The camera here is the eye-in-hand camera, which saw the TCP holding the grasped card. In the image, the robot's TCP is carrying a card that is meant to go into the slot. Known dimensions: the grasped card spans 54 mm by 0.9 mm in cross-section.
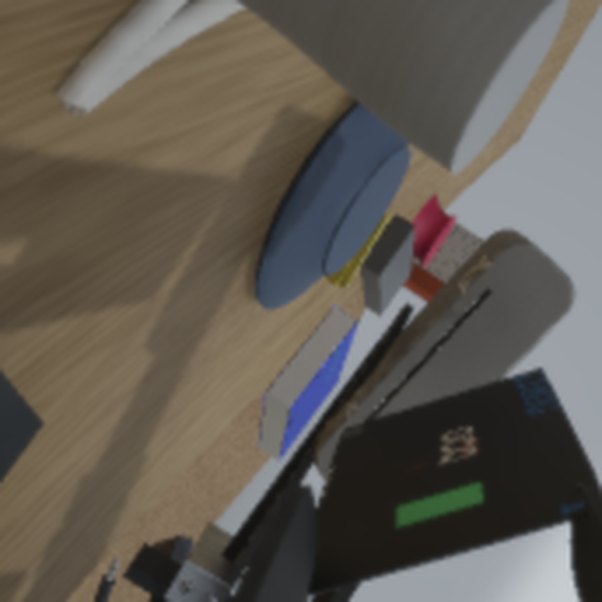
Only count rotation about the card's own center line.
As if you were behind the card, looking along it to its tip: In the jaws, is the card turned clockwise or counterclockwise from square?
counterclockwise

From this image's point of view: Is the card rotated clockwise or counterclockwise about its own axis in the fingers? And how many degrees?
18 degrees counterclockwise
